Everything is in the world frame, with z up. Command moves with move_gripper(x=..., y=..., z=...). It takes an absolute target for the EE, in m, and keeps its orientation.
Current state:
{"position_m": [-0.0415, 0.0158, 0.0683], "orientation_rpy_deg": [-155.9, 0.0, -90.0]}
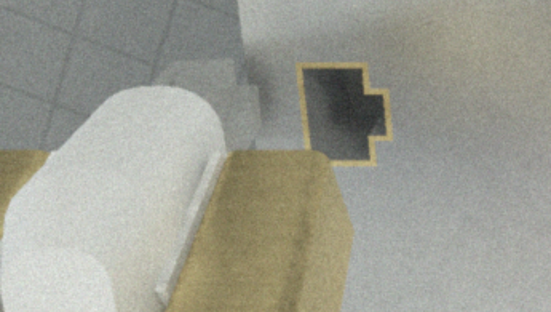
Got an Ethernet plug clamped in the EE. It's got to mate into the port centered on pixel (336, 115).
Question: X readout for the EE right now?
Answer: -0.0415 m

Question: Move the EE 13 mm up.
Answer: move_gripper(x=-0.0415, y=0.0158, z=0.0813)

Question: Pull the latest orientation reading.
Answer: [-155.9, 0.0, -90.0]
